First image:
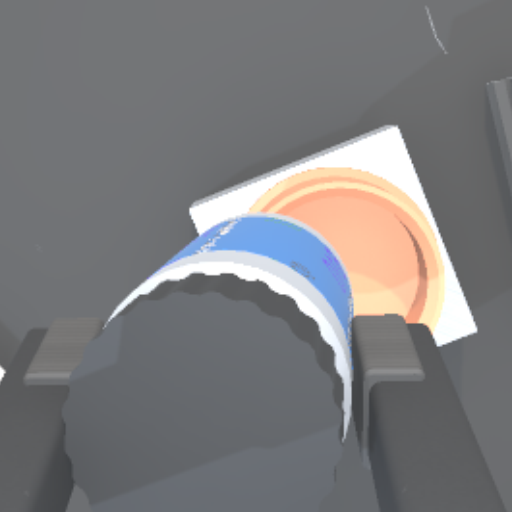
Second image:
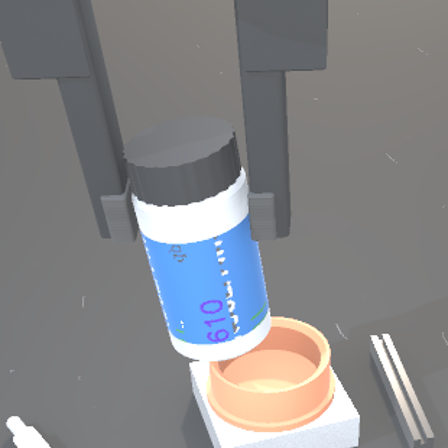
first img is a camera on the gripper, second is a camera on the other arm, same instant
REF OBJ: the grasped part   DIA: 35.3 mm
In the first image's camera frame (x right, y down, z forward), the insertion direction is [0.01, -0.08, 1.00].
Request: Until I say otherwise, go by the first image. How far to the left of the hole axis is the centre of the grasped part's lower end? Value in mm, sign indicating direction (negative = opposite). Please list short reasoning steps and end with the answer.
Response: Leading end at [262, 300], hole at [340, 285]
Gap along the axis ≈ 9.1 mm
Pushed straight in, it lands at [262, 290]
Its miss has a component of 77.8 px to the left
Scale that way ≈ 4.88 px/mm
Offset = 77.8 / 4.88 = 15.9 mm
Answer: +15.9
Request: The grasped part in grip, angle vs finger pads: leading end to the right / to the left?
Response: right
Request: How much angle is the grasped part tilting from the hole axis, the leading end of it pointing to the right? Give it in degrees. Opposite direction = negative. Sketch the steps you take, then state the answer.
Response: Leading end at [262, 300]
50 mm back along its center line: [224, 378]
If it were straight, that would be at [263, 379]
The difference has a component of 38.5 px to the left
At about 7.18 px/mm, that's 38.5 / 7.18 = 5.4 mm
Its back end leans asin(5.4 / 50) = 6° that way, so its leading end points to the right
Answer: +6
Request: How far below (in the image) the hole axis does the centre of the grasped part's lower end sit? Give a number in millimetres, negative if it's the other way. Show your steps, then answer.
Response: Leading end at [262, 300], hole at [340, 285]
Gap along the axis ≈ 9.1 mm
Pushed straight in, it lands at [262, 290]
Its miss has a component of 4.7 px toward the bottom of the picture
Scale that way ≈ 4.79 px/mm
Offset = 4.7 / 4.79 = 1.0 mm
Answer: +1.0
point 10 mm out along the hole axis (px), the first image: [345, 296]
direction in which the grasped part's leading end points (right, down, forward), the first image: [0.12, -0.08, 0.99]
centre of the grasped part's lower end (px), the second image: [221, 333]
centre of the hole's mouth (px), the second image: [268, 352]
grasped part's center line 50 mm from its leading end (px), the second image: [192, 202]
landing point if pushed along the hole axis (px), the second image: [223, 353]
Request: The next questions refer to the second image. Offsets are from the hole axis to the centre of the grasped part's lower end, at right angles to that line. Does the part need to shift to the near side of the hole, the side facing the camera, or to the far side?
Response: near
